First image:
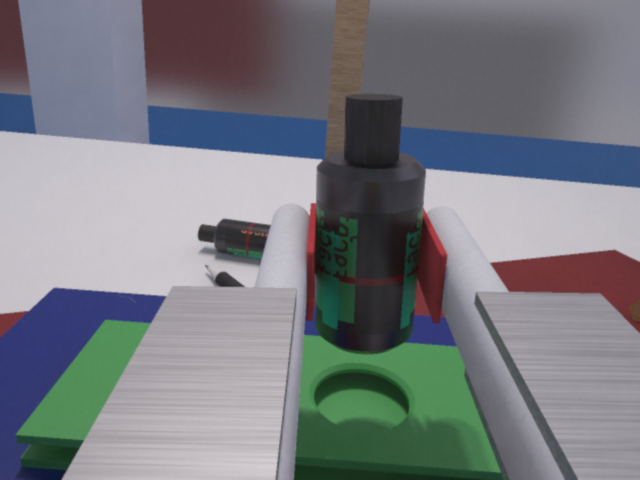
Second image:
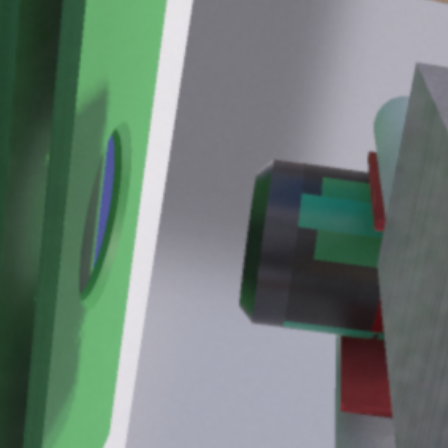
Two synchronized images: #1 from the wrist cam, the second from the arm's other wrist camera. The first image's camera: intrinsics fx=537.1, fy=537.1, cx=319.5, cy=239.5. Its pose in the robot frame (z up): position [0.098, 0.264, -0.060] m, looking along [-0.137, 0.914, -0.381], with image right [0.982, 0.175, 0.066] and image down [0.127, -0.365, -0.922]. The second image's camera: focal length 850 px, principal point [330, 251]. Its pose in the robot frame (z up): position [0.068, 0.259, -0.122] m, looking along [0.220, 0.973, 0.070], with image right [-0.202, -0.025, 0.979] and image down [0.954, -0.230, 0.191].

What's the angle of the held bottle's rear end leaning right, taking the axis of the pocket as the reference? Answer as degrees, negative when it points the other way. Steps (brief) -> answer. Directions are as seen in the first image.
Leading end at [363, 332]
50 mm back along its center line: [373, 107]
If it were straight, that would be at [388, 108]
The difference has a component of 15.2 px left
At about 5.22 px/mm, that's 15.2 / 5.22 = 2.9 mm
Its rear end leans asin(2.9 / 50) = 3° that way, so its leading end points right
So: -3
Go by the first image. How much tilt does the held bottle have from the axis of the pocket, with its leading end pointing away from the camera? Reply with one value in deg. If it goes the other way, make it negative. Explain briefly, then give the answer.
Leading end at [363, 332]
50 mm back along its center line: [373, 107]
If it were straight, that would be at [388, 108]
The difference has a component of 0.6 px away from the camera
At about 0.77 px/mm, that's 0.6 / 0.77 = 0.8 mm
Its rear end leans asin(0.8 / 50) = 1° that way, so its leading end points toward the camera
So: -1
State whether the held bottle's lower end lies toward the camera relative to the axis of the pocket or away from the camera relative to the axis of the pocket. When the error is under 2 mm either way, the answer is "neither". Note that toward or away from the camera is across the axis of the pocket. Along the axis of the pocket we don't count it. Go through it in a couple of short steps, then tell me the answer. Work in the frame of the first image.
The first image: leading end at [363, 332], pocket at [362, 394]
The second image: leading end at [248, 239], pocket at [107, 216]
Let g be the gap along the axis, d the offset away from the first image's camera, and s the offset to the right in the first image
s ≈ -1.4 mm
In the first image it looks 13.4 mm out along the axis: 0.79 g + 0.61 d = 13.4
In the second image it looks 18.3 mm out along the axis: 0.98 g + 0.18 d + 0.05 s = 18.3
Solving: g = 19.3 mm, d = -3.0 mm
So: Toward
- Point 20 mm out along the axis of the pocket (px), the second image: [253, 245]
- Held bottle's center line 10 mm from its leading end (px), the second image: [322, 249]
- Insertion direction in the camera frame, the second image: [-0.98, -0.19, -0.07]
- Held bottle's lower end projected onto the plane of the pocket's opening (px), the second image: [103, 211]
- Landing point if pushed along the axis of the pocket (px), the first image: [355, 400]
